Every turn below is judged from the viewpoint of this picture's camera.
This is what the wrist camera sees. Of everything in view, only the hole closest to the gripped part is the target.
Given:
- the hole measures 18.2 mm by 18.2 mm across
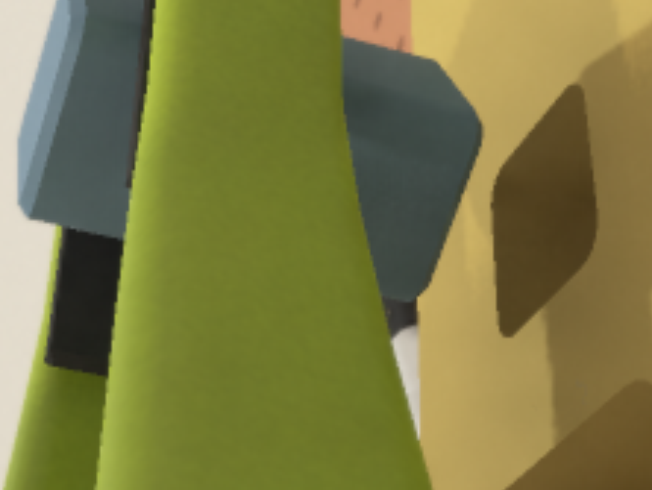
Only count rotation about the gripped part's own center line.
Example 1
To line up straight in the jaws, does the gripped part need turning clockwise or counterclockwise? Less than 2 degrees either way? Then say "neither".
clockwise

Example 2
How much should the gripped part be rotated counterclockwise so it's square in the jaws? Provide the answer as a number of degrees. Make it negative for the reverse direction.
-30
